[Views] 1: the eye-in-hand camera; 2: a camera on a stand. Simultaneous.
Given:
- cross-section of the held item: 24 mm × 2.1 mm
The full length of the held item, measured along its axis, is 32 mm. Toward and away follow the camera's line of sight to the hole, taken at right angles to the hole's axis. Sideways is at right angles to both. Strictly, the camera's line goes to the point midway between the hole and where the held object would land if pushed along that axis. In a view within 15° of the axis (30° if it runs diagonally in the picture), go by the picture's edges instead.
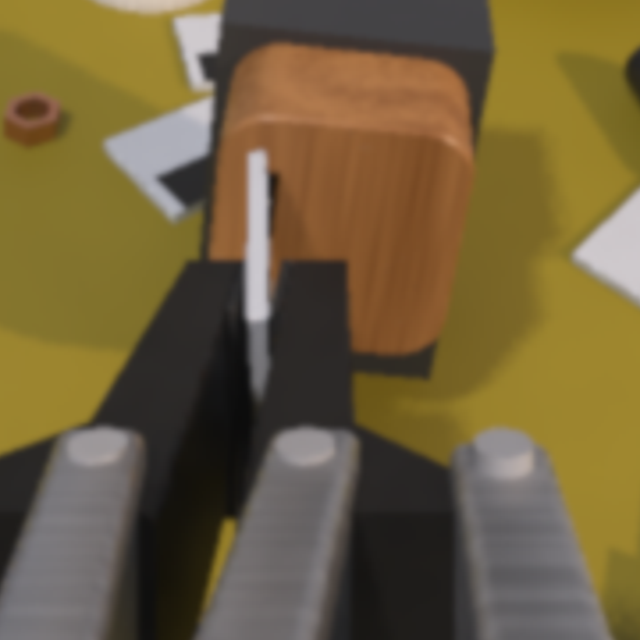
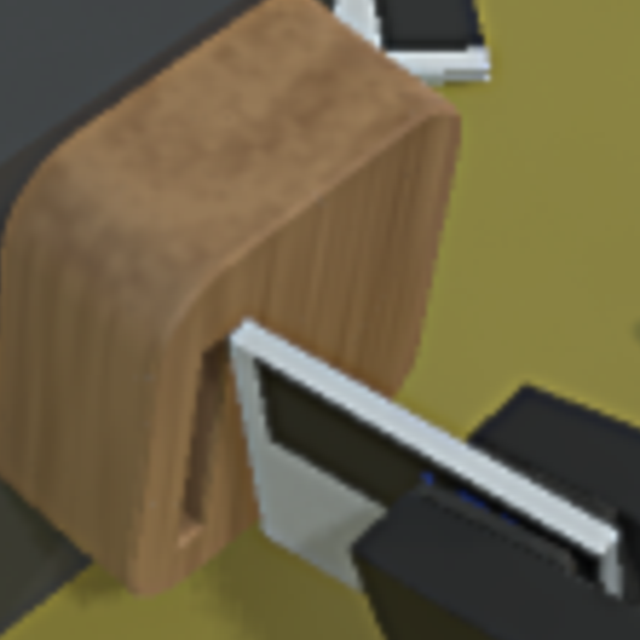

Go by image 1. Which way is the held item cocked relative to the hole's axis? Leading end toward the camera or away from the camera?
Away
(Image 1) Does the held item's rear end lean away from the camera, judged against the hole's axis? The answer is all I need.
No
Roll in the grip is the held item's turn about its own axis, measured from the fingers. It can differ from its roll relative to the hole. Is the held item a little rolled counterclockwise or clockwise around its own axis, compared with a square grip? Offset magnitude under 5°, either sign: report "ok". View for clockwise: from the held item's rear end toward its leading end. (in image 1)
ok
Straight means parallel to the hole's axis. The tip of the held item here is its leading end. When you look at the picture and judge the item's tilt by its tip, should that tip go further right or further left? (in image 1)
The tip should go further right.
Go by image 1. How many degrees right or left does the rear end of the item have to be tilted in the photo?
5° left.
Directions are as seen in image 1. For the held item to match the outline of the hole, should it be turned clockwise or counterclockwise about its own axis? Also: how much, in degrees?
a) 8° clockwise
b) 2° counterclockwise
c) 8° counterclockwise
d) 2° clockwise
a
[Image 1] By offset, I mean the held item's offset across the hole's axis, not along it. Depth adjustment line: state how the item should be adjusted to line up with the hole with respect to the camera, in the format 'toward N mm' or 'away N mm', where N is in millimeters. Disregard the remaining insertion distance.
away 6.5 mm
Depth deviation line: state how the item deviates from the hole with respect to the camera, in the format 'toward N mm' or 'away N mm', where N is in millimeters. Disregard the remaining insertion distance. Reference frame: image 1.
toward 6.5 mm
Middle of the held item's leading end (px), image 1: [260, 232]
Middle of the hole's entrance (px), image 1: [260, 244]
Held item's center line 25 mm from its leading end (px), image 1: [261, 367]
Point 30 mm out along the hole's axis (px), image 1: [236, 436]
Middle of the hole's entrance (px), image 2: [204, 443]
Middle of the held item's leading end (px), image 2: [254, 429]
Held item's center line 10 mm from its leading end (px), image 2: [362, 493]
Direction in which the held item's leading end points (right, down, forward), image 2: [-0.76, -0.38, 0.52]
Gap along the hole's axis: 4.5 mm
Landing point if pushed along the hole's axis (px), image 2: [210, 392]
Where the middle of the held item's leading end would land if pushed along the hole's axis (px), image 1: [264, 208]
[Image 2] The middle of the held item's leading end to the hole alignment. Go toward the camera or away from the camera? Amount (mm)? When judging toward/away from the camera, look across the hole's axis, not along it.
Away, 5.6 mm
